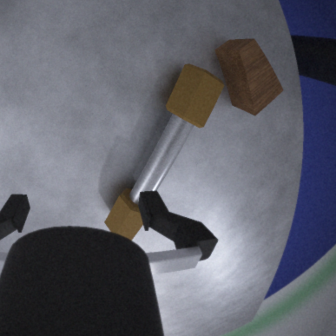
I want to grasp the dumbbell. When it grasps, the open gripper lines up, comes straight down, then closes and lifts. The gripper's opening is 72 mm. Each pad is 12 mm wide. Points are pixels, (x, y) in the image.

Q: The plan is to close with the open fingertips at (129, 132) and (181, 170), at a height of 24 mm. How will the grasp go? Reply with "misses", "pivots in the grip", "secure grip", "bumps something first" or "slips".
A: slips
